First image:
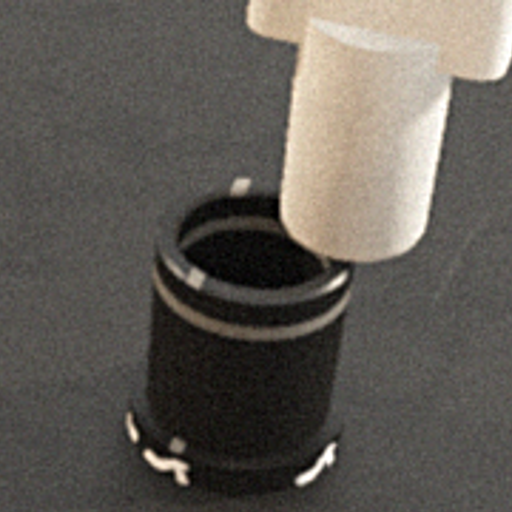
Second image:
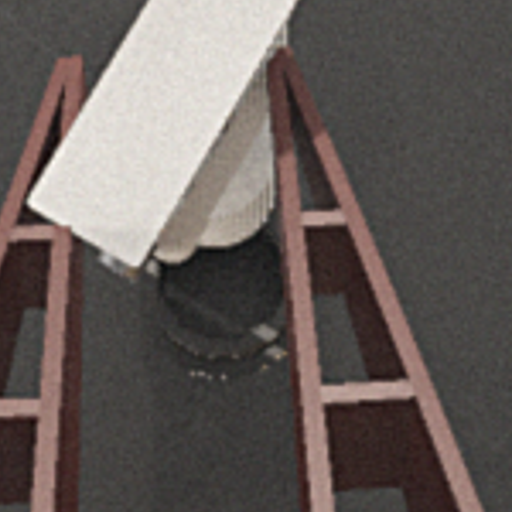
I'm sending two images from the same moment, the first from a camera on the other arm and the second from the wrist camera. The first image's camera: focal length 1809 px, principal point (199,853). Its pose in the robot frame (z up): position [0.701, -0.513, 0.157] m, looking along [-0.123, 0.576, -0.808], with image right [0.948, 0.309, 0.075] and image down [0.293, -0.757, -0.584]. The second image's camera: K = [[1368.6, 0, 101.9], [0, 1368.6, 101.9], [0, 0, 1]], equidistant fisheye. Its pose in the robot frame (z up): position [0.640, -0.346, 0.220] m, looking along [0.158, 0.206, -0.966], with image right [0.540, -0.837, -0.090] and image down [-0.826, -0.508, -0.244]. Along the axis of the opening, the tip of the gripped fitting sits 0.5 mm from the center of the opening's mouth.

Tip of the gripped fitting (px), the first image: (351,220)
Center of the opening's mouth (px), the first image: (256,237)
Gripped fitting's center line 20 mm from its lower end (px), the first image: (375,59)
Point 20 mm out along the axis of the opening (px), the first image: (275,79)
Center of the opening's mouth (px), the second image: (223,271)
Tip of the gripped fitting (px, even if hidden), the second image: (216,187)
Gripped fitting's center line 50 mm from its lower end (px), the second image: (194,103)
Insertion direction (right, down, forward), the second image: [0.09, 0.24, 0.97]
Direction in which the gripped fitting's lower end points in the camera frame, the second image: [0.13, 0.24, 0.96]
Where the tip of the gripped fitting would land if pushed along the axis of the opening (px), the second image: (216,188)
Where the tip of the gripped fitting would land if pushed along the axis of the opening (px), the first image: (351,224)
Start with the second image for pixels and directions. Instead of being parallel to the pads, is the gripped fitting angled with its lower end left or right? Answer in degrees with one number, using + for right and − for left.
2
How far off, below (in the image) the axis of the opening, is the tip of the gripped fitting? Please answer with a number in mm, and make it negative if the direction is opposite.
-12.0
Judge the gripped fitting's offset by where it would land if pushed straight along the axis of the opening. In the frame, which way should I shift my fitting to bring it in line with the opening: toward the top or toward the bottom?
bottom
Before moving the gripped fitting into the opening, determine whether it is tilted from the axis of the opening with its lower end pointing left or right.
Right
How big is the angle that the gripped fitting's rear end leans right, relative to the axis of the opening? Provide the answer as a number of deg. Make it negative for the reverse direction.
-2
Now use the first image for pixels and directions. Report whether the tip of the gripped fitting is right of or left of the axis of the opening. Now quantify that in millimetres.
Right, 10.9 mm
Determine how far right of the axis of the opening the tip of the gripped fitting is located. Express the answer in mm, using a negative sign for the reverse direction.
10.9
